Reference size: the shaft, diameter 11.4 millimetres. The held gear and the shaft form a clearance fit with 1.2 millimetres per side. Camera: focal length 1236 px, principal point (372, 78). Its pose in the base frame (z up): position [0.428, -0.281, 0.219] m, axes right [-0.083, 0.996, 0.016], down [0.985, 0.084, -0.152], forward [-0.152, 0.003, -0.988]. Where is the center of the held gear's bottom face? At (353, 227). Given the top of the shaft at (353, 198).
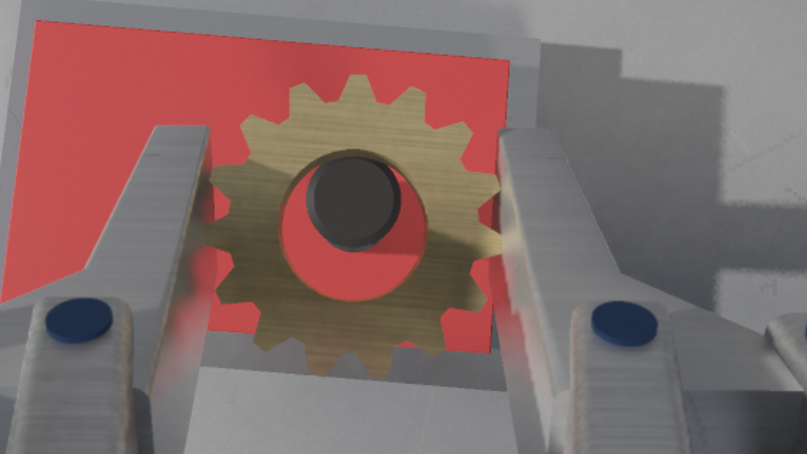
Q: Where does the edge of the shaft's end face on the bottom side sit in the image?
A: (353, 239)
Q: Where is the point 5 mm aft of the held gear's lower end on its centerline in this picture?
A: (353, 225)
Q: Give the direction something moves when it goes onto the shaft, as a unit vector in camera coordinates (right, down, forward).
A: [-0.02, 0.15, 0.99]
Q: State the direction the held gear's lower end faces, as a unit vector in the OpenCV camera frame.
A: [-0.02, 0.15, 0.99]
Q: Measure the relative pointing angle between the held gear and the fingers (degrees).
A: 34
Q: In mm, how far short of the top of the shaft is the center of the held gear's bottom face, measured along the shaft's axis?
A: Unclear when looking along the axis: probably 19 to 35 mm. A side view would settle it.
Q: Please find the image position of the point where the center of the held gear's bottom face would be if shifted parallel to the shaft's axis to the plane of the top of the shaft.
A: (353, 234)
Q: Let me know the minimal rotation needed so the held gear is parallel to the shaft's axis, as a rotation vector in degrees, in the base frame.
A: [0, 0, 0]
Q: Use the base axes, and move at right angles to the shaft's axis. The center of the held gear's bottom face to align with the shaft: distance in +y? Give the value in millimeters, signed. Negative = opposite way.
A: 0
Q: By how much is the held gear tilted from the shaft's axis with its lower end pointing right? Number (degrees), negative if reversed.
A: 0
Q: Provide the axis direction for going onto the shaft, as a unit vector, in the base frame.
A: [0.00, 0.00, -1.00]
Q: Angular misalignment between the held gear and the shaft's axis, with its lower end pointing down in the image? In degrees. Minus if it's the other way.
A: 0
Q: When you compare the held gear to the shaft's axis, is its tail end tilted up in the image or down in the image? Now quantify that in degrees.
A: 0°
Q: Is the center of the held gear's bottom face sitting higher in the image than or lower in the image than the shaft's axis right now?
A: Lower
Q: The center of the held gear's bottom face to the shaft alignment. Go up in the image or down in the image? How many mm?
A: 4 mm up
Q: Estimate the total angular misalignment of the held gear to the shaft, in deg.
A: 0
